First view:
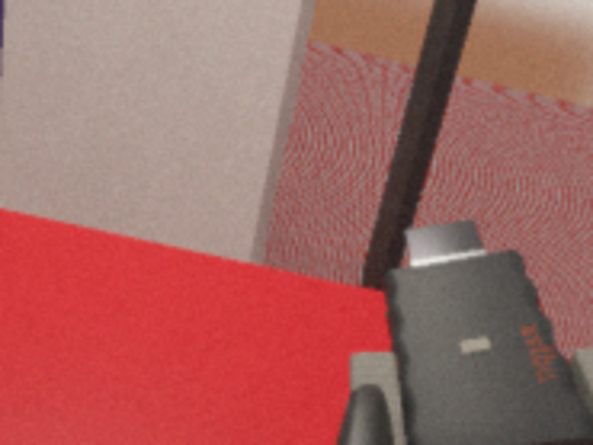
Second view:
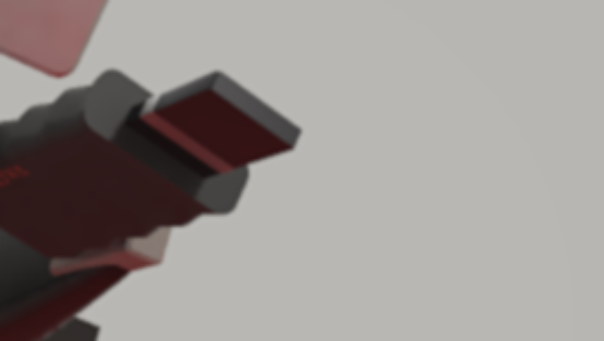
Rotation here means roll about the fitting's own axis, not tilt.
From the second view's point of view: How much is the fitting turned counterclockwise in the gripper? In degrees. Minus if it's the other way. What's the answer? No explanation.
-9

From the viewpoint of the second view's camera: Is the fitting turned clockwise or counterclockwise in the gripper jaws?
clockwise

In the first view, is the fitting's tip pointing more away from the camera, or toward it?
away
